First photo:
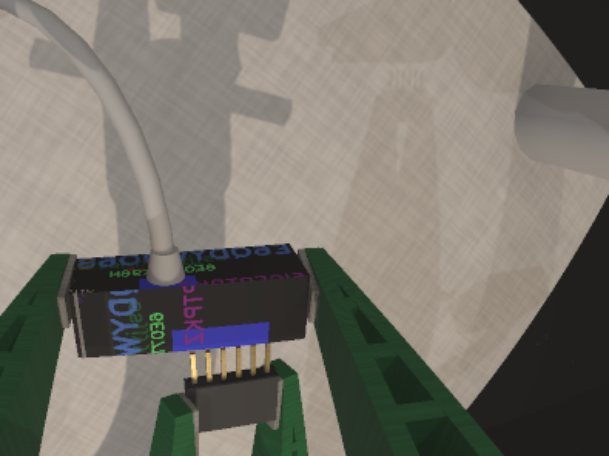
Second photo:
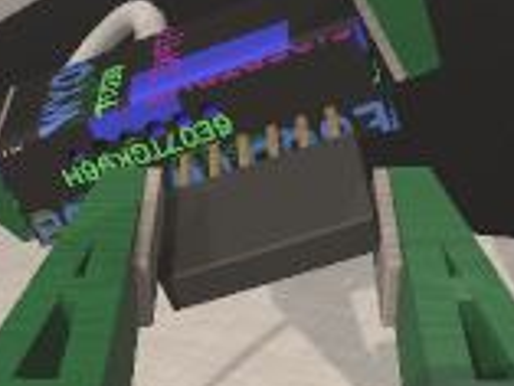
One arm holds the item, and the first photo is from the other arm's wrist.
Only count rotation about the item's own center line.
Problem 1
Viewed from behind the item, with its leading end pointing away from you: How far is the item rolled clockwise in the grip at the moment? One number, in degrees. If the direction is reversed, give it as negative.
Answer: -19

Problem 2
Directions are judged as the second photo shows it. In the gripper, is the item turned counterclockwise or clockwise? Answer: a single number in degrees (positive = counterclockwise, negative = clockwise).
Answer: 19
